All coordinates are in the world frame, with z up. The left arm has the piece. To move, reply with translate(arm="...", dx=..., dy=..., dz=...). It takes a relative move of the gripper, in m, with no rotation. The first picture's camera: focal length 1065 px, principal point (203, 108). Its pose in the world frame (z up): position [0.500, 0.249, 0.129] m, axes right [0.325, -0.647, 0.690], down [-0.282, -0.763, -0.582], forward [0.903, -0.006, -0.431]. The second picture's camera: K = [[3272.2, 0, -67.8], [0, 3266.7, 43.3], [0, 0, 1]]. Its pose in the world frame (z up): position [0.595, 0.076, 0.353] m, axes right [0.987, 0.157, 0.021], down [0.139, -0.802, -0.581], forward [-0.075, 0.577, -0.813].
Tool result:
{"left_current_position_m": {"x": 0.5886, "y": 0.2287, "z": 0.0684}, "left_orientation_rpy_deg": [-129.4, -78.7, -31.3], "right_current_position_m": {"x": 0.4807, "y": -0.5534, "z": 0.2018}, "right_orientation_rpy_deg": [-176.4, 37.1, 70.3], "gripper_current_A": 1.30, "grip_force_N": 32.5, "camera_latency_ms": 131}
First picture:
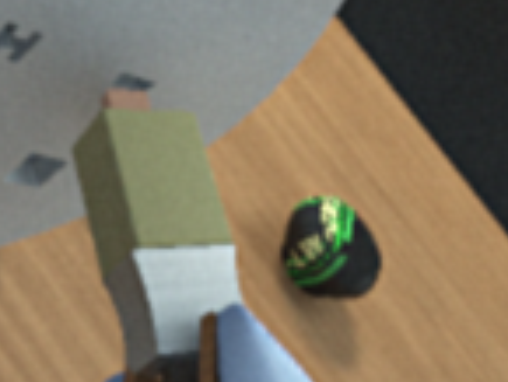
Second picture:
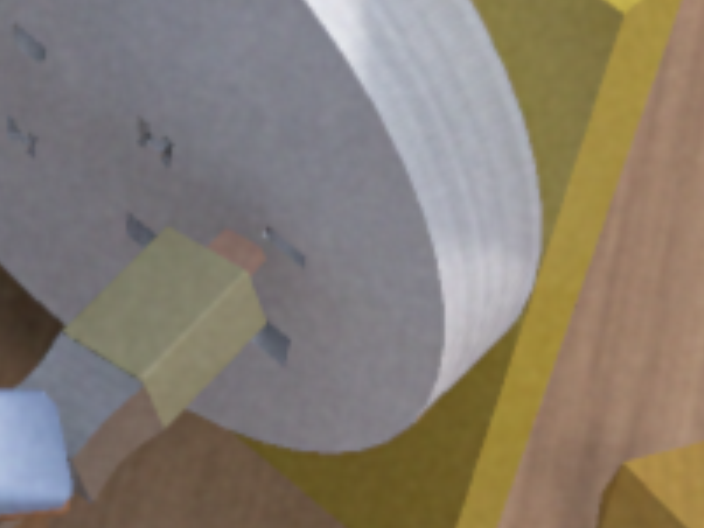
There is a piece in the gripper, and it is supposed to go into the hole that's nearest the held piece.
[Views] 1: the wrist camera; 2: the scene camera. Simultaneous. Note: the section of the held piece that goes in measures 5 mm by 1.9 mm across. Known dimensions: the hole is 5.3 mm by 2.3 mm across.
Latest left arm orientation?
[-129.4, -78.7, -31.3]

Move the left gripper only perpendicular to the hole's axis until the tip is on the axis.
translate(arm="left", dx=0.0024, dy=-0.0017, dz=-0.0001)
